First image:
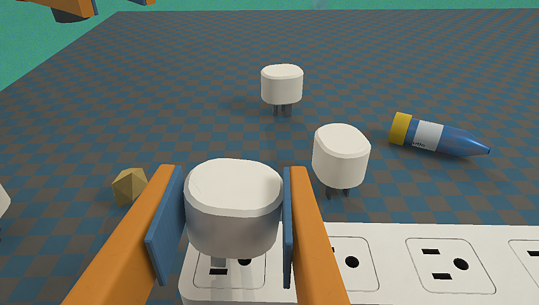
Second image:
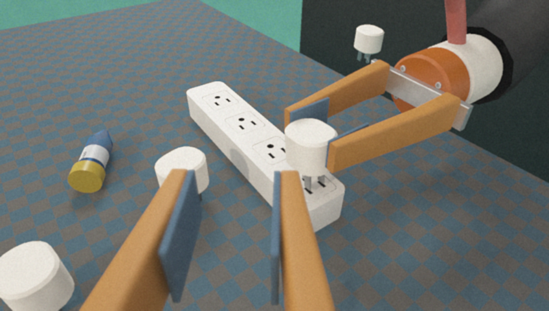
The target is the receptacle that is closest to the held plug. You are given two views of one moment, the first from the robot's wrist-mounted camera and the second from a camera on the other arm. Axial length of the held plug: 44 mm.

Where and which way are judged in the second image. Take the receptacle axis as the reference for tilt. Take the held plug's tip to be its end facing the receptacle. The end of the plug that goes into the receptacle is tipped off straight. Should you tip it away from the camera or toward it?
away
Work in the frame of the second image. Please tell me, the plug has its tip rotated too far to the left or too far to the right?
Too far to the right.
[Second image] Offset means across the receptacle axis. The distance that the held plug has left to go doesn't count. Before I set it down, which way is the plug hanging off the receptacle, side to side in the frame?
Left
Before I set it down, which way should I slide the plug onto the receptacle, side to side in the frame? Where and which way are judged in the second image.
Right
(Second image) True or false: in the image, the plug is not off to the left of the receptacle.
False
